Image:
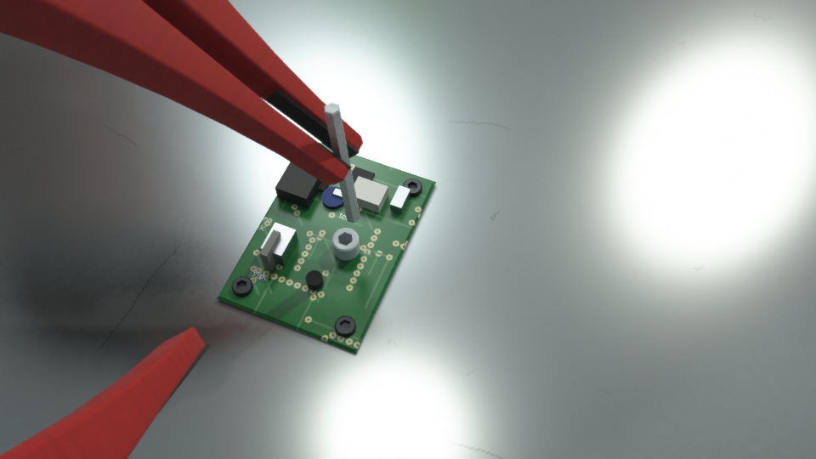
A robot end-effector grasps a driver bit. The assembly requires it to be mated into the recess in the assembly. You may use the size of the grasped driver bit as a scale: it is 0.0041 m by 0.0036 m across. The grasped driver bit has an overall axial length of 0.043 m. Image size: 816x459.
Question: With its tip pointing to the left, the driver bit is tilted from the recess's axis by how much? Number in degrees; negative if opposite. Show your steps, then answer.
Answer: Tip at (353, 217)
30 mm back along its center line: (339, 145)
If it were straight, that would be at (345, 154)
The difference has a component of 5.2 px to the left
At about 4.15 px/mm, that's 5.2 / 4.15 = 1.3 mm
Its upper end leans asin(1.3 / 30) = 2° that way, so its tip points to the right
Answer: -2
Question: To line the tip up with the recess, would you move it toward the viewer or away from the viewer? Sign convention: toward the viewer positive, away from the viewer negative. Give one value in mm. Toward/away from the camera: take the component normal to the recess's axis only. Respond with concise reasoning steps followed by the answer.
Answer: Tip at (353, 217), recess at (345, 238)
Gap along the axis ≈ 10.3 mm
Pushed straight in, it lands at (355, 236)
Its miss has a component of 1.3 px away from the viewer
Scale that way ≈ 3.06 px/mm
Offset = 1.3 / 3.06 = 0.4 mm
Answer: +0.4
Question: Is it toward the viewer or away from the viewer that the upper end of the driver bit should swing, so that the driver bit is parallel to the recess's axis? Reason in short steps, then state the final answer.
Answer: Tip at (353, 217)
30 mm back along its center line: (339, 145)
If it were straight, that would be at (345, 154)
The difference has a component of 10.6 px away from the viewer
At about 3.38 px/mm, that's 10.6 / 3.38 = 3.1 mm
Its upper end leans asin(3.1 / 30) = 6° that way, so its tip points toward the viewer
Answer: Toward
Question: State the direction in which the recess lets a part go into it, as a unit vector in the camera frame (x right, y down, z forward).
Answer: [0.00, 0.50, 0.87]
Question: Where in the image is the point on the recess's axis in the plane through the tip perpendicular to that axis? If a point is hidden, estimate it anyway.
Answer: (342, 220)
